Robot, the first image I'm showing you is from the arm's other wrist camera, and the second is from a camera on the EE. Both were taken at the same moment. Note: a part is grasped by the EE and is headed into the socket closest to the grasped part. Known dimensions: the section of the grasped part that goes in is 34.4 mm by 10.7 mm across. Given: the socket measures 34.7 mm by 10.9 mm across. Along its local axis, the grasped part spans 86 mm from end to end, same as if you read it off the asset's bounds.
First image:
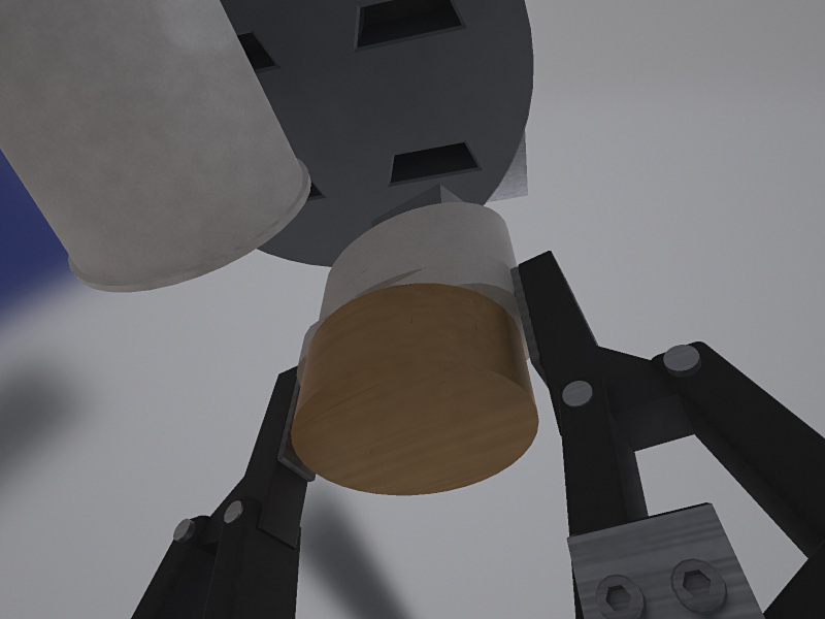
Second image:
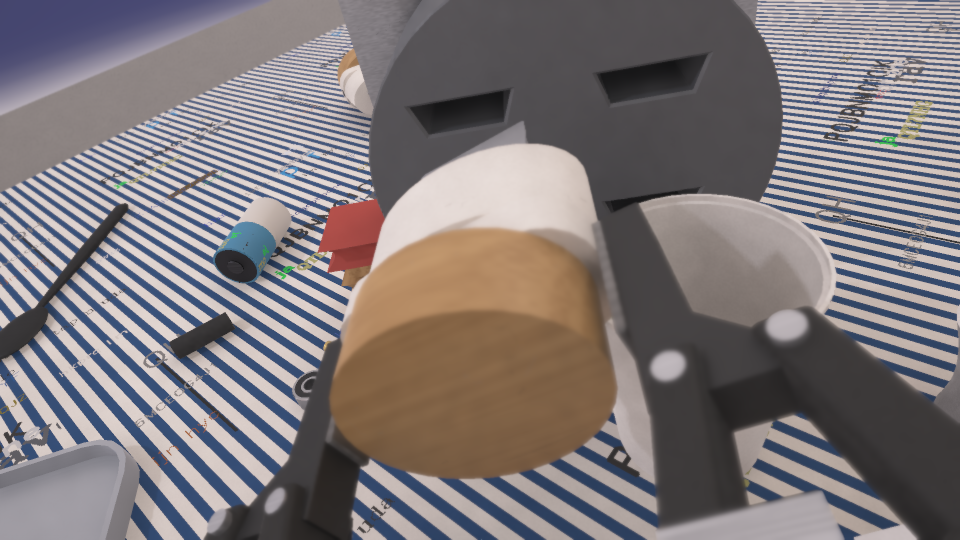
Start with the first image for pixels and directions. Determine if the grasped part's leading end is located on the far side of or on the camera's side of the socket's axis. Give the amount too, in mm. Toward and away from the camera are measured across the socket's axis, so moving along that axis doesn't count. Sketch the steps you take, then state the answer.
The first image: tip at x=413, y=213, socket at x=431, y=163
The second image: tip at x=480, y=162, socket at x=462, y=115
Let g be the gap along the axis, d the offset away from the first image's camera, and s the offset to the right in the first image
s ≈ -6.9 mm
In the first image it looks 15.5 mm out along the axis: 0.44 g + 0.9 d + 0.04 s = 15.5
In the second image it looks 12.6 mm out along the axis: 0.42 g - 0.9 d + 0.14 s = 12.6
Solving: g = 34.1 mm, d = 0.8 mm
Answer: far side, 0.8 mm
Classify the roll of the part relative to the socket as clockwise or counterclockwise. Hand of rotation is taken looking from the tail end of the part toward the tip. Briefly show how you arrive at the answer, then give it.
Across its tip, its midline runs from x=374, y=234 to x=454, y=191
Matched to the socket, that would run from x=367, y=221 to x=460, y=205
So it's rolled about 21° counterclockwise
Answer: counterclockwise
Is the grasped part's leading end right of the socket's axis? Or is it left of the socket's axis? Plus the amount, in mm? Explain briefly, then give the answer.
Tip at x=413, y=213, socket at x=431, y=163
Gap along the axis ≈ 34.0 mm
Pushed straight in, it lands at x=413, y=166
Its miss has a component of 18.2 px left
Scale that way ≈ 2.63 px/mm
Offset = 18.2 / 2.63 = 6.9 mm
Answer: left, 6.9 mm
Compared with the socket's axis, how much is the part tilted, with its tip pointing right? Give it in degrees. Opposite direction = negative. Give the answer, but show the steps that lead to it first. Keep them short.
Tip at x=413, y=213
50 mm back along its center line: x=413, y=316
If it were straight, that would be at x=413, y=316
The difference has a component of 0.0 px left
At about 3.88 px/mm, that's 0.0 / 3.88 = 0.0 mm
Its tail end leans asin(0.0 / 50) = 0° that way
Answer: 0
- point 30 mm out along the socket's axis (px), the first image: x=433, y=204
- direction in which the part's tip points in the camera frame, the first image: [0.00, -0.67, 0.74]
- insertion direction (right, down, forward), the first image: [0.00, -0.67, 0.74]
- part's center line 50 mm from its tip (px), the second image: x=476, y=273
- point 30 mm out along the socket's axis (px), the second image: x=458, y=158
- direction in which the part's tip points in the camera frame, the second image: [0.02, -0.64, 0.77]
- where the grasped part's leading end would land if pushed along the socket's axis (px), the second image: x=483, y=111
